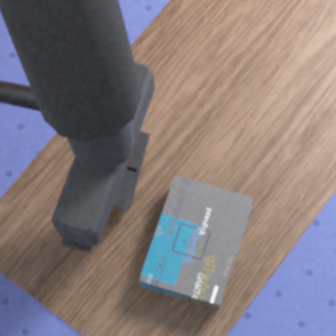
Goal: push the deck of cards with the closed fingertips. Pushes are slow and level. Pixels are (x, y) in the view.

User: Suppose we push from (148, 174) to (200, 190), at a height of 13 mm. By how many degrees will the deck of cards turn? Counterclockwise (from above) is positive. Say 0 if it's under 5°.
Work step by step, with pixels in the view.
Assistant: In the view, it goes mostly right.
The center of mass is at (196, 241).
The push's line passes above the center of mass.
Pushing right, above the center of mass, turns it clockwise.
Answer: -25
